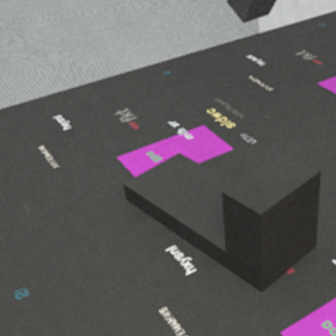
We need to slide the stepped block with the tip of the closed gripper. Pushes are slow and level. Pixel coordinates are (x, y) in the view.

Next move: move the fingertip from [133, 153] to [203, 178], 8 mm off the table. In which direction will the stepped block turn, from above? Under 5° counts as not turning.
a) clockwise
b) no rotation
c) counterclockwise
a
